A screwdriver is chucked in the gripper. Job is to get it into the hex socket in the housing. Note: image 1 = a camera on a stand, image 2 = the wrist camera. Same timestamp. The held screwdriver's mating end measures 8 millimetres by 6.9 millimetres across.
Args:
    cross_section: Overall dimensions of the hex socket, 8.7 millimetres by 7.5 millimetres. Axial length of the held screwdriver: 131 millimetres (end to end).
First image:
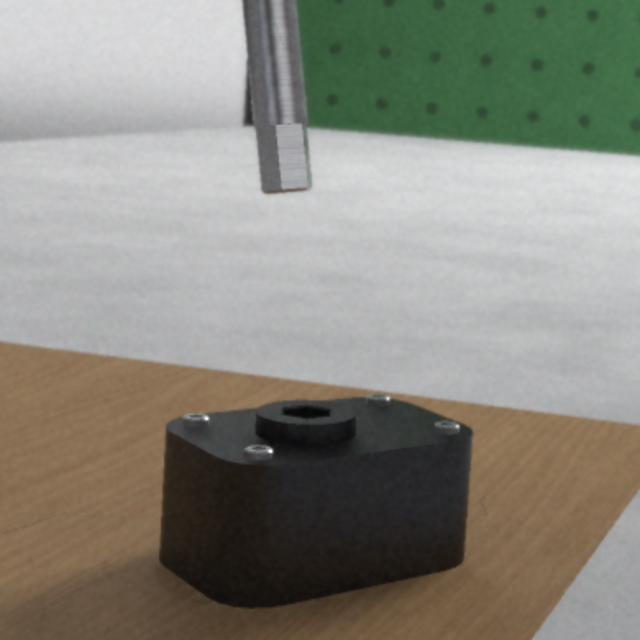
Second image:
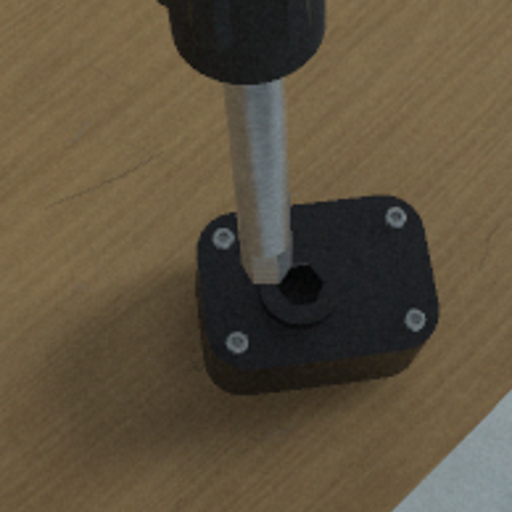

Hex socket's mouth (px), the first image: (306, 411)
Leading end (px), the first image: (287, 192)
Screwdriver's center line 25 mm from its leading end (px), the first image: (271, 27)
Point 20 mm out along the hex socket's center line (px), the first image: (314, 289)
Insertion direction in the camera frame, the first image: [-0.08, 0.99, 0.09]
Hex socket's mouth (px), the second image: (300, 283)
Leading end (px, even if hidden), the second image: (267, 266)
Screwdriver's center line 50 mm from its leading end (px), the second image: (252, 76)
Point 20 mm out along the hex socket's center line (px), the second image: (311, 248)
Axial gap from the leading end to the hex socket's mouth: 36.4 mm
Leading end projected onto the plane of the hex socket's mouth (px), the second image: (253, 329)
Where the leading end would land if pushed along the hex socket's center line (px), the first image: (274, 429)
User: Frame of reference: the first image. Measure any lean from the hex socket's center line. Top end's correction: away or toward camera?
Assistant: toward
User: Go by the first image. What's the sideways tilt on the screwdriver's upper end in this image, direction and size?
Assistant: Left, 9°
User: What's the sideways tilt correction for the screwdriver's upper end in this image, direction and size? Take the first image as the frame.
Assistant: Right, 9°
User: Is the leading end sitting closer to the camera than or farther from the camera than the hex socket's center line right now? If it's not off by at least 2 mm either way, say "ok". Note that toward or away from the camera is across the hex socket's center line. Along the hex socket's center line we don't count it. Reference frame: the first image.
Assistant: Closer
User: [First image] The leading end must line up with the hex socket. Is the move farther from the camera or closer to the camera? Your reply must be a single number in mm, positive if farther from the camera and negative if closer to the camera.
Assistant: 11.7
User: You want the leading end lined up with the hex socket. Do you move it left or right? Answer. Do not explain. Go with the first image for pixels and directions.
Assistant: Right
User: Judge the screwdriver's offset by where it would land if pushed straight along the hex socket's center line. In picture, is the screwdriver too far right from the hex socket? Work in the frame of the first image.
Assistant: No
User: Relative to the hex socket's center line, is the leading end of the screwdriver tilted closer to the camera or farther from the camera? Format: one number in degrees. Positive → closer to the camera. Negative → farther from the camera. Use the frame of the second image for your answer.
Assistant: 8
